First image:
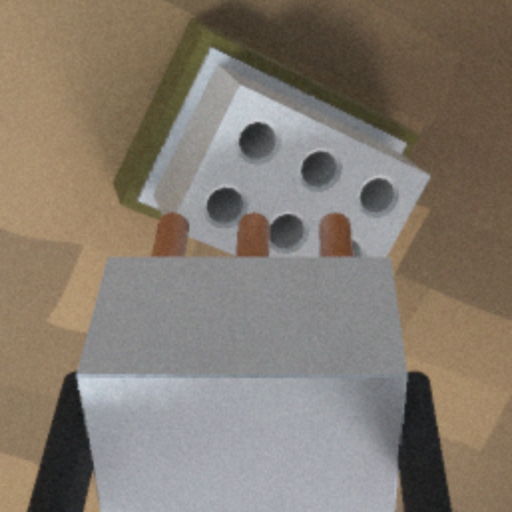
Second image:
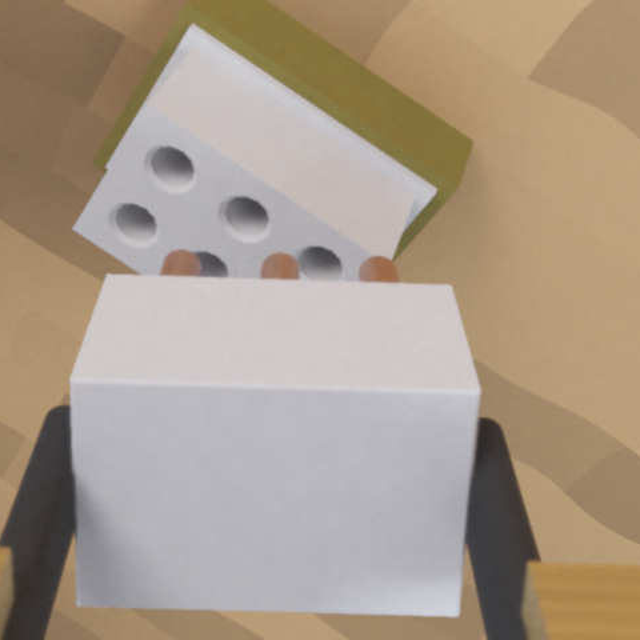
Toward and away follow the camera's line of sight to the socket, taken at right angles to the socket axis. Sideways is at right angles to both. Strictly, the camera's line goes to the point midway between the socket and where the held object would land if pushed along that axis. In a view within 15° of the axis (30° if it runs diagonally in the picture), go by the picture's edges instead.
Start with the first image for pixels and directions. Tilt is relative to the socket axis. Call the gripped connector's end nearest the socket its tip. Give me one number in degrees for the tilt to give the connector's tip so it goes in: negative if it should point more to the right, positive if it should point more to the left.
+15.5°
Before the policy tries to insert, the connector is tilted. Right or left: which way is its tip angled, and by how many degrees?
Right, 15.5 degrees
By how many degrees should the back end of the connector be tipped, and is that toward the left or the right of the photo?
15.5°, toward the right.
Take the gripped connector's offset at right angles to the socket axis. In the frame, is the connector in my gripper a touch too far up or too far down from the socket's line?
down
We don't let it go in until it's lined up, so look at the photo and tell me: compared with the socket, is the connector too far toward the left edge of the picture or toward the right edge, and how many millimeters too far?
Toward the left edge, 12.2 mm
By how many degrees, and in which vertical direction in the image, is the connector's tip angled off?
13.5° up
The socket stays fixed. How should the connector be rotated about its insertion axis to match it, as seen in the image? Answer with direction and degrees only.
clockwise 30.1 degrees
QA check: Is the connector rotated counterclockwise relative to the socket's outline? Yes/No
Yes
